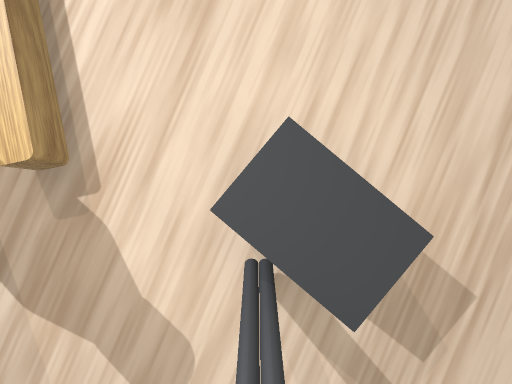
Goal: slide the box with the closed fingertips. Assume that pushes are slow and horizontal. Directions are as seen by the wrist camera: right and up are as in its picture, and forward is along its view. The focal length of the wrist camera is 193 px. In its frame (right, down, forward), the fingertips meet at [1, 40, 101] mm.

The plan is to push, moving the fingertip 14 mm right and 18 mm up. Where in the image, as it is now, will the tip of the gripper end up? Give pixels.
[286, 232]

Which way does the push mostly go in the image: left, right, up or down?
up

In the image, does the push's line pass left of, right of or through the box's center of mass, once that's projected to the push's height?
Through it

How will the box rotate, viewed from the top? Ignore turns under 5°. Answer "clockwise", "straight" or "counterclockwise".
straight
